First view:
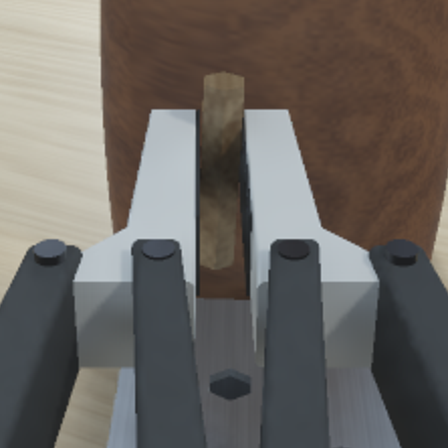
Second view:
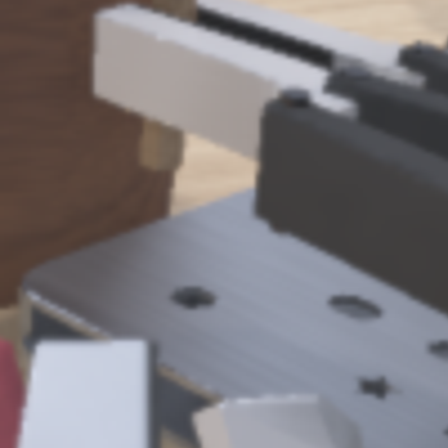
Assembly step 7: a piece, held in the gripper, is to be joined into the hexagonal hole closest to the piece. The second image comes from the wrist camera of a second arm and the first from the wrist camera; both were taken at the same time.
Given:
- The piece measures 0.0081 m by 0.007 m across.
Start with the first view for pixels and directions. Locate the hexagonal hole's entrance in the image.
[230, 384]
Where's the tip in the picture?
[214, 257]
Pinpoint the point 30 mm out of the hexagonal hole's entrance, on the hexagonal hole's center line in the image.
[233, 256]
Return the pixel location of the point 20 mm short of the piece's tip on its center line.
[219, 166]
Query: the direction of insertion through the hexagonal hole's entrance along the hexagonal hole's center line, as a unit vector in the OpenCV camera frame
[-0.01, 0.90, 0.44]
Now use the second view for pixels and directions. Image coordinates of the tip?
[162, 163]
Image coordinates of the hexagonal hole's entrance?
[193, 297]
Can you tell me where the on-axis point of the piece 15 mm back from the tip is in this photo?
[168, 82]
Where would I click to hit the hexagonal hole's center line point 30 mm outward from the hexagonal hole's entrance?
[205, 143]
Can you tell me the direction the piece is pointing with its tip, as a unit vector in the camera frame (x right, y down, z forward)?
[-0.04, 0.87, 0.49]
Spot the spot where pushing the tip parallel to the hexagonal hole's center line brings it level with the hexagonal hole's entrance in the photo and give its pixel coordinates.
[153, 290]
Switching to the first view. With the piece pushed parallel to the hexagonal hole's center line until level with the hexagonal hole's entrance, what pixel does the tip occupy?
[212, 361]
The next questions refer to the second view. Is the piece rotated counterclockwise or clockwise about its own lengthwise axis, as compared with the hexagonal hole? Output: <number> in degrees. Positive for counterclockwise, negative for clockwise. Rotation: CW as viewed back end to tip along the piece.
2
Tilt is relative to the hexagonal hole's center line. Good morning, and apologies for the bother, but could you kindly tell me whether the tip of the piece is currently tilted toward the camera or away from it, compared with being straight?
Toward
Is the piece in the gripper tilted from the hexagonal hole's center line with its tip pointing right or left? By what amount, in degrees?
Left, 1°
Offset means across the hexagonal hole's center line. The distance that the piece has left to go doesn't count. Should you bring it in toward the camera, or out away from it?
In toward the camera
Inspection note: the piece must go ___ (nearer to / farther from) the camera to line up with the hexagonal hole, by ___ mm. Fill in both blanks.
Nearer to, 1.7 mm
